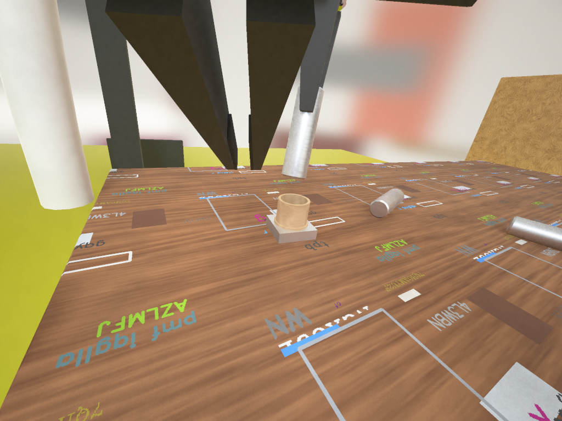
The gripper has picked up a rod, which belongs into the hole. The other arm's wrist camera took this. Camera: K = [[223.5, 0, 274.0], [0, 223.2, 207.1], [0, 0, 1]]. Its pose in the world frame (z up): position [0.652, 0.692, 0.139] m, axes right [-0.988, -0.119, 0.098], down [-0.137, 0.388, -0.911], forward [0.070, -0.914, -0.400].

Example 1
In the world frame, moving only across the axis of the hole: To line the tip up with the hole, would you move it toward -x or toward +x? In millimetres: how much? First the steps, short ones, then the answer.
Move to the right ≈ 4.7 mm, along [-1.00, 0.00, 0.00]
Move away from the viewer ≈ -9.0 mm, along [0.00, -1.00, 0.00]
x: 4.7 × -1.0 + -9.0 × 0.0 = -4.7 mm
=> 4.7 mm -x
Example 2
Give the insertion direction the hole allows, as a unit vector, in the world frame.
[0.00, 0.00, -1.00]
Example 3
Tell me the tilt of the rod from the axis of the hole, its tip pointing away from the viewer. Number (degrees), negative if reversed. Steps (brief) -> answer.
If it were straight, the rod would be seen about 75° from end-on
It's seen about 87° from end-on
Its rear end leans 87 - 75 = 12° away from the viewer, so its tip points toward the viewer
=> -12
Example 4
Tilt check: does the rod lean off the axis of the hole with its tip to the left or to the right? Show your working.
Tip at [293, 177]
50 mm back along its center line: [302, 134]
If it were straight, that would be at [299, 133]
The difference has a component of 2.8 px to the right
At about 0.9 px/mm, that's 2.8 / 0.9 = 3.1 mm
Its rear end leans asin(3.1 / 50) = 4° that way, so its tip points to the left
=> left
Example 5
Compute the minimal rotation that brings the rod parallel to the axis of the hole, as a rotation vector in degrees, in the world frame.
[-13, 4, 0]
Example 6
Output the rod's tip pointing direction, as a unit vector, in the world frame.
[0.06, 0.22, -0.97]
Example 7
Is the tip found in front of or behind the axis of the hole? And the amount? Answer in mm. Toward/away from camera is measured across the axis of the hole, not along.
Unclear from this view: somewhere between 2.0 mm behind and 16.0 mm behind. A closer look or another angle would help.
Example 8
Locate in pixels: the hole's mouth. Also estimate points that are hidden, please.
[294, 199]
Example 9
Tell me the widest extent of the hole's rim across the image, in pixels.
27
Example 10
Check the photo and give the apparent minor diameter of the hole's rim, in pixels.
10
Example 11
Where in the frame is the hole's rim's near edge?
[293, 204]
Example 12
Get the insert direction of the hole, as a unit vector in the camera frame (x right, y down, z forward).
[-0.10, 0.91, 0.40]
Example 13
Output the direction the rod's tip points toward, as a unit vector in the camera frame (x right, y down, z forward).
[-0.18, 0.96, 0.19]
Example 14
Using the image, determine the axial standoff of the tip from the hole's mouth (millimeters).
23.6
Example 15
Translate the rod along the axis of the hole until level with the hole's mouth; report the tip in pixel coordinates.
[290, 196]
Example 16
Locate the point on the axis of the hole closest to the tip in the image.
[297, 180]
